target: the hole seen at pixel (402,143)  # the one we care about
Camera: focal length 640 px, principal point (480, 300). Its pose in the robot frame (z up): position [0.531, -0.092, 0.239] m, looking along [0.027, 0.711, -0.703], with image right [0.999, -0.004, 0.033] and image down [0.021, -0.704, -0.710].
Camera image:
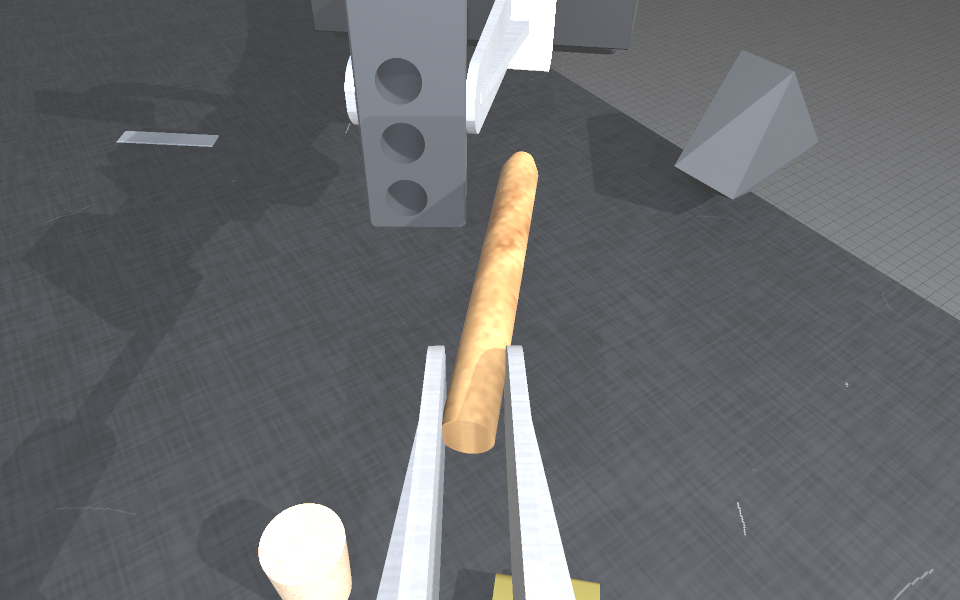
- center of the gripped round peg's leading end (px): (521, 162)
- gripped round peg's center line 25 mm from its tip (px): (509, 222)
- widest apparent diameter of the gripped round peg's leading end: 25 px
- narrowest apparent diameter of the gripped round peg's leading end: 21 px
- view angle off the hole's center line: 26°
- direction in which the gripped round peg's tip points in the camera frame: [0.15, -0.69, 0.71]
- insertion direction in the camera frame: [-0.01, -0.63, 0.77]
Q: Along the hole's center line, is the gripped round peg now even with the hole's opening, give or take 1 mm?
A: yes
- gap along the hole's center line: 0.7 mm
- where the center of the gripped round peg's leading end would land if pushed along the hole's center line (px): (521, 161)
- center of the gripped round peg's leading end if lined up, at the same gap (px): (402, 145)
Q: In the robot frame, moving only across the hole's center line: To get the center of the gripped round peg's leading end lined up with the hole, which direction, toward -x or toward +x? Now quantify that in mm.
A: 29.9 mm -x
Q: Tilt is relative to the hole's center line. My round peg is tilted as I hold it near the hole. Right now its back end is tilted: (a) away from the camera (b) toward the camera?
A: a
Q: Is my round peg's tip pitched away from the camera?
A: No.
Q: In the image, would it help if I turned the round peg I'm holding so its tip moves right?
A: No
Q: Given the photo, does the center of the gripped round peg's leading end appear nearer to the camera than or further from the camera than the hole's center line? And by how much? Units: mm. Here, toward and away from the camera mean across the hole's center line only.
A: 3.6 mm further
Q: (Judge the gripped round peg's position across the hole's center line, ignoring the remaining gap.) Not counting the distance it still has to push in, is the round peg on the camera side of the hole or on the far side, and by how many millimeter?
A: On the far side, 3.6 mm.
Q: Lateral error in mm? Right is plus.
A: 30.0 mm
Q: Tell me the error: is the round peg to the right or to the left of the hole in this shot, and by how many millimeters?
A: To the right, 30.0 millimeters
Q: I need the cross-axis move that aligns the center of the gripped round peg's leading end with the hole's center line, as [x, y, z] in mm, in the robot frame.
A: [-29.9, 0.4, 3.9]
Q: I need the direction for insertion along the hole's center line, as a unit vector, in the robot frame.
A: [0.00, 1.00, -0.09]
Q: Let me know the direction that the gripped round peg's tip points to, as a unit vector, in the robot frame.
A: [0.16, 0.99, 0.00]
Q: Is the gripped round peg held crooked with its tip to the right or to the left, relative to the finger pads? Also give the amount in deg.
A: 9° right
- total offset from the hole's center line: 30.2 mm
